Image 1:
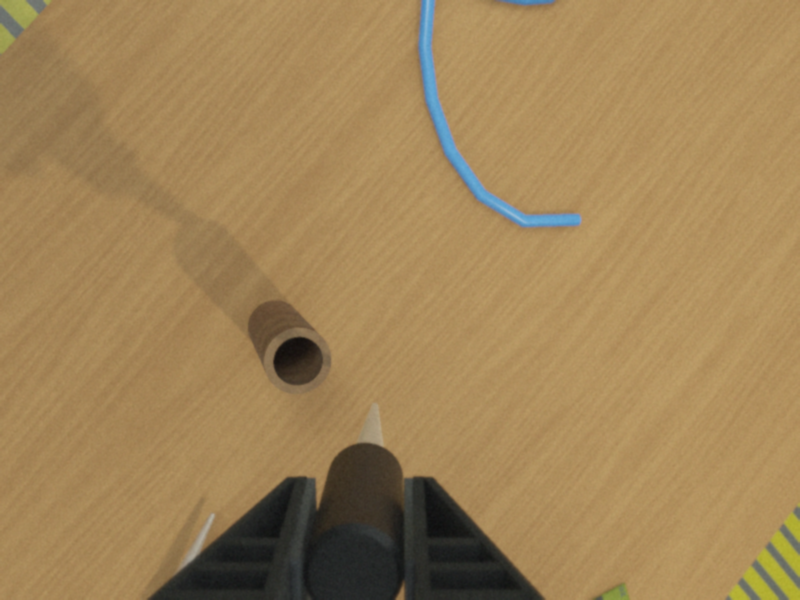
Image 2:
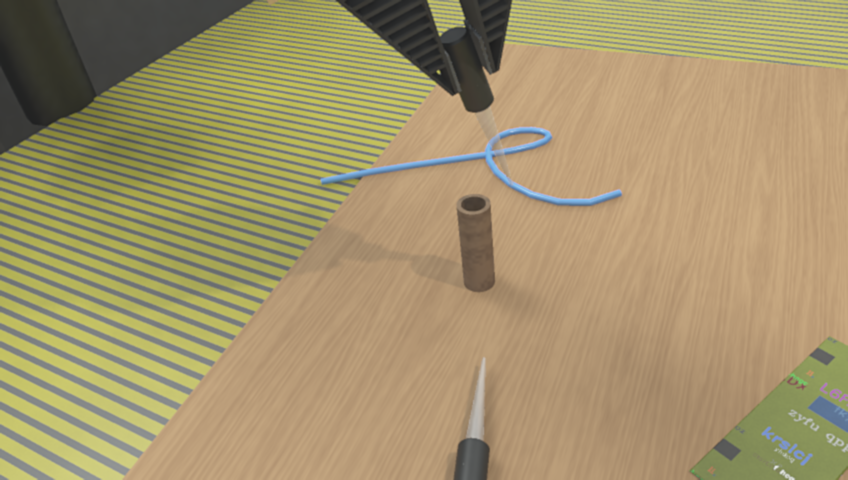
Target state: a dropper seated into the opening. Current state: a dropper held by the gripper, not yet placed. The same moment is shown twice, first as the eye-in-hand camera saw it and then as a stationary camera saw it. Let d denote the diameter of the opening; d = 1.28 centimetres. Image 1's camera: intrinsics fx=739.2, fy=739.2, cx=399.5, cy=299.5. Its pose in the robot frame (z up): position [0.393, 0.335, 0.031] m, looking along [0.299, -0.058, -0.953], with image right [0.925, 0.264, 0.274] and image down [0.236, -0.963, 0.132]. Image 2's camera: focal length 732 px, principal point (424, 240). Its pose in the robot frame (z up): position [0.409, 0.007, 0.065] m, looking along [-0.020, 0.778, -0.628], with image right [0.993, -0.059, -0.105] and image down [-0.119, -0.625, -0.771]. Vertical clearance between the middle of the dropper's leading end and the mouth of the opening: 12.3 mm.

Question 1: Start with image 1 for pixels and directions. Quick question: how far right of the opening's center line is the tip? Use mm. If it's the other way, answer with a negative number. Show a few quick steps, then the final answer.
Tip at (374, 405), opening at (298, 361)
Gap along the axis ≈ 12.3 mm
Pushed straight in, it lands at (363, 393)
Its miss has a component of 64.8 px right
Scale that way ≈ 3.82 px/mm
Offset = 64.8 / 3.82 = 17.0 mm
Answer: +17.0
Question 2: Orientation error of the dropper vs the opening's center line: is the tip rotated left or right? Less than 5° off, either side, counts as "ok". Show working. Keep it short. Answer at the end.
Tip at (374, 405)
50 mm back along its center line: (365, 479)
If it were straight, that would be at (440, 479)
The difference has a component of 73.0 px left
At about 5.33 px/mm, that's 73.0 / 5.33 = 13.7 mm
Its rear end leans asin(13.7 / 50) = 16° that way, so its tip points right
Answer: right
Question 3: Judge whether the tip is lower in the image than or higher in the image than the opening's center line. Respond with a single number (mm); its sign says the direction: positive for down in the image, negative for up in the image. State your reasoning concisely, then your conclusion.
Tip at (374, 405), opening at (298, 361)
Gap along the axis ≈ 12.3 mm
Pushed straight in, it lands at (363, 393)
Its miss has a component of 36.4 px down in the image
Scale that way ≈ 3.77 px/mm
Offset = 36.4 / 3.77 = 9.7 mm
Answer: +9.7
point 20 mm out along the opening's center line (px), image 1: (310, 379)
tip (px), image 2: (511, 184)
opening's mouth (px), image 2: (473, 203)
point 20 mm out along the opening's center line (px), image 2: (470, 170)
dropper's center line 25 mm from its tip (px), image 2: (496, 145)
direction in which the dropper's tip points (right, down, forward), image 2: [0.36, 0.67, 0.65]
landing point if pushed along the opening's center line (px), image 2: (512, 204)
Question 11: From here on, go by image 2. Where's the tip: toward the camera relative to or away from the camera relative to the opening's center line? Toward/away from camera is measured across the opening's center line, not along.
toward
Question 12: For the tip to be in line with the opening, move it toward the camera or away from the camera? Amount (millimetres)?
away, 2.7 mm
